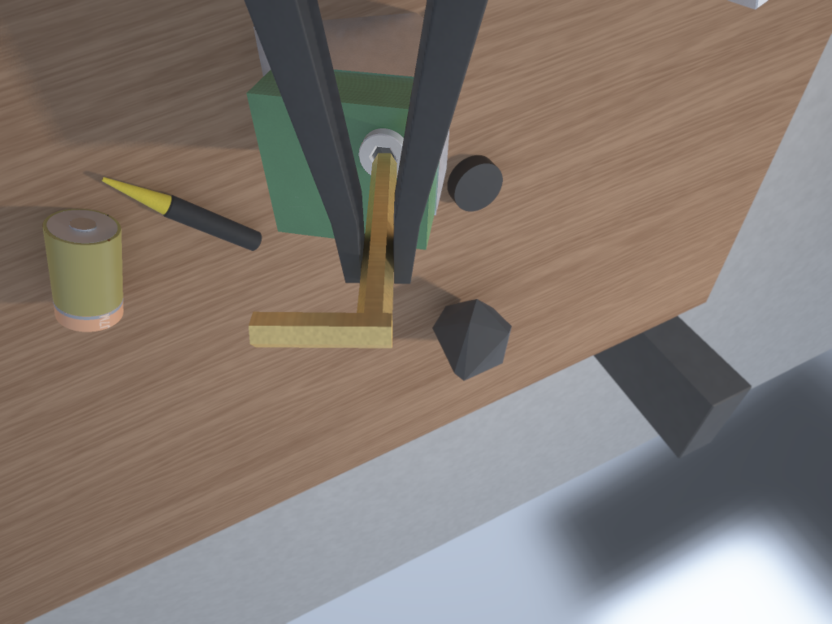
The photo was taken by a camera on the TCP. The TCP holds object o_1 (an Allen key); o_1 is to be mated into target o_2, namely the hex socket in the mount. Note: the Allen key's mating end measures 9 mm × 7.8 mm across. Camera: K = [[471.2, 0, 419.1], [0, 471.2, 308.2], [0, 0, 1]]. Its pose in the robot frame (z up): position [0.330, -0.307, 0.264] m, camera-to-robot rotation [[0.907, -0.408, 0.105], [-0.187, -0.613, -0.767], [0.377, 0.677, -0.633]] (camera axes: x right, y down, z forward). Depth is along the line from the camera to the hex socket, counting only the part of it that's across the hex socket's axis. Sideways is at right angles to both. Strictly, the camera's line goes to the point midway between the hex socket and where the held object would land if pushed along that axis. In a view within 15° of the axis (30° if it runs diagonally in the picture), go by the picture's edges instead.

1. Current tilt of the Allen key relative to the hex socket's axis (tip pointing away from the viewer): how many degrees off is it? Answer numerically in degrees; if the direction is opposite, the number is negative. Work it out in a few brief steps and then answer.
Tip at [384, 162]
50 mm back along its center line: [378, 248]
If it were straight, that would be at [349, 247]
The difference has a component of 9.1 px toward the viewer
At about 2.59 px/mm, that's 9.1 / 2.59 = 3.5 mm
Its back end leans asin(3.5 / 50) = 4° that way, so its tip points away from the viewer
So: 4
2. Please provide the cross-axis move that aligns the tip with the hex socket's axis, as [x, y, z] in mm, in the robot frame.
[-2.3, -1.9, -1.1]
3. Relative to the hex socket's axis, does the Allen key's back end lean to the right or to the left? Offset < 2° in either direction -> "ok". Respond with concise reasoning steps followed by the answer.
Tip at [384, 162]
50 mm back along its center line: [378, 248]
If it were straight, that would be at [349, 247]
The difference has a component of 27.3 px to the right
At about 3.49 px/mm, that's 27.3 / 3.49 = 7.8 mm
Its back end leans asin(7.8 / 50) = 9° that way, so its tip points to the left
So: right
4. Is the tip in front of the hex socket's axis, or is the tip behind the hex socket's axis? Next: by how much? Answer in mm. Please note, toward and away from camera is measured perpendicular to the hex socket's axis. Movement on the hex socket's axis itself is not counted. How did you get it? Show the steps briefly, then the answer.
Tip at [384, 162], hex socket at [383, 158]
Gap along the axis ≈ 6.9 mm
Pushed straight in, it lands at [388, 153]
Its miss has a component of 7.0 px toward the viewer
Scale that way ≈ 2.37 px/mm
Offset = 7.0 / 2.37 = 3.0 mm
So: 3.0 mm in front
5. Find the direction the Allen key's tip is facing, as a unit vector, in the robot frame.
[0.35, -0.09, -0.93]
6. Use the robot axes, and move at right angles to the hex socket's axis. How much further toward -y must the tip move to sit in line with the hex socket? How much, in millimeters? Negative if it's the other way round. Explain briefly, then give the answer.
Move to the right ≈ -1.1 mm, along [0.69, -0.55, 0.48]
Move away from the viewer ≈ 2.9 mm, along [-0.53, -0.83, -0.19]
y: -1.1 × -0.55 + 2.9 × -0.83 = -1.8 mm
So: 1.8
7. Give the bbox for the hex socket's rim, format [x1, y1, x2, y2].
[371, 147, 394, 168]
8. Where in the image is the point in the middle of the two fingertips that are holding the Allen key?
[379, 265]
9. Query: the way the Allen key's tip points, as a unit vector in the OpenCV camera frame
[-0.02, -0.72, 0.70]
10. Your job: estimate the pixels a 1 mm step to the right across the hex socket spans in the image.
2.7
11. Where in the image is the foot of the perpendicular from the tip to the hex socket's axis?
[379, 167]
